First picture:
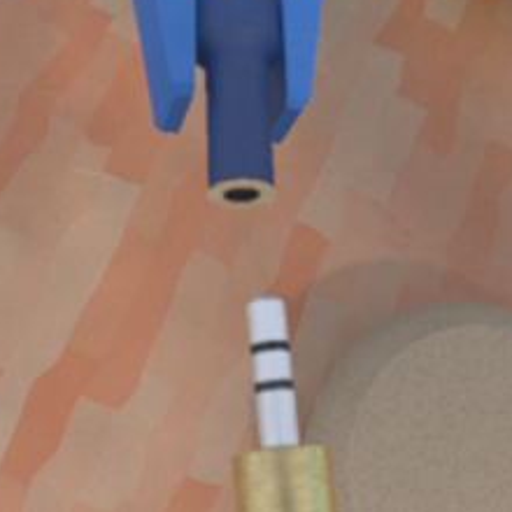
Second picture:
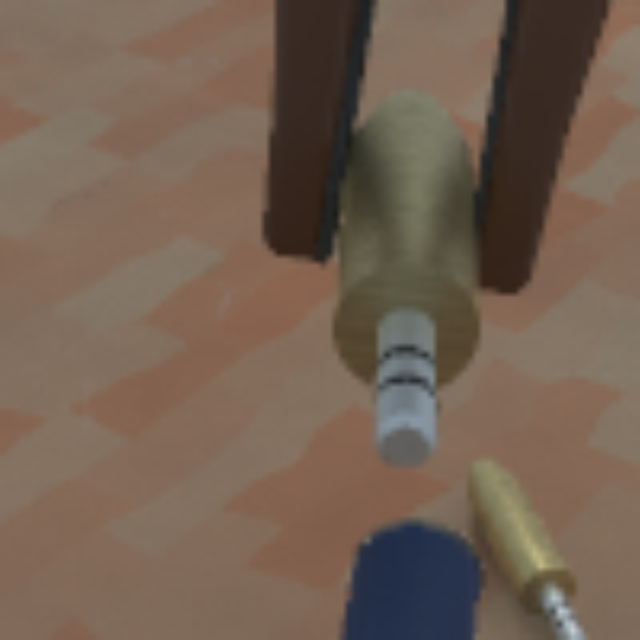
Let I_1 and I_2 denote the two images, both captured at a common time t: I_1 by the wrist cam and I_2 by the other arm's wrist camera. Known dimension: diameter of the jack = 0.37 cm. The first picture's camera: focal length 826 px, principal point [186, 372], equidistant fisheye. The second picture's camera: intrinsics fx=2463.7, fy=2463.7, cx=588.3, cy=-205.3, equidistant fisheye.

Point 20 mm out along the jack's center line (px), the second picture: [443, 386]
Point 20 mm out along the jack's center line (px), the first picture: [248, 399]
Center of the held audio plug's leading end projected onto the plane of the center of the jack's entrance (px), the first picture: [259, 190]
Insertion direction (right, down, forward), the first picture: [-0.01, -0.98, 0.21]
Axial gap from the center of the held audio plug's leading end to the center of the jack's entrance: 11 mm
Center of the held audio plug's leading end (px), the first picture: [264, 299]
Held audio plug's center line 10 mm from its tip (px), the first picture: [276, 407]
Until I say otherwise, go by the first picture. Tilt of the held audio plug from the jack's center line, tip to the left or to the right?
Left
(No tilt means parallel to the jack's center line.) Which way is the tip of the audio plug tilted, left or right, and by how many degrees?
Left, 4 degrees
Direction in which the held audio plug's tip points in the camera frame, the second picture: [0.06, 0.25, -0.97]
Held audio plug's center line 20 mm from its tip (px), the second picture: [407, 287]
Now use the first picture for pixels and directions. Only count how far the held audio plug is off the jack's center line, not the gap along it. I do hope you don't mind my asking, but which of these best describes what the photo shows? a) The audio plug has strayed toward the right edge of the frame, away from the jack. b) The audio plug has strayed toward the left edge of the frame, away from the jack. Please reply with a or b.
a
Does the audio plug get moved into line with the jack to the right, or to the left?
left
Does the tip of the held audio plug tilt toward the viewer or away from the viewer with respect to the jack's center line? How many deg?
2 deg toward
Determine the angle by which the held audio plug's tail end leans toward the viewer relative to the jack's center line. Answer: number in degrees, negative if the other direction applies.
-2
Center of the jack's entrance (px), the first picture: [241, 194]
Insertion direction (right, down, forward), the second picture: [-0.01, 0.26, -0.96]
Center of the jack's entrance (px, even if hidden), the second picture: [416, 574]
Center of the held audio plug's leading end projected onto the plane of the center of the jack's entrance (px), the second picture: [387, 553]
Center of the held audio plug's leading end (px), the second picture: [405, 446]
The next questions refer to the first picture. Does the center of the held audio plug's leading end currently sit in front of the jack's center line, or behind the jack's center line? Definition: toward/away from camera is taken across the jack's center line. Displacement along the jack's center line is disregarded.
In front
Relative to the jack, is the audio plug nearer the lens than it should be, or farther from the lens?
Nearer
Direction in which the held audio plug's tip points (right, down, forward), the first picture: [-0.09, -0.98, 0.18]
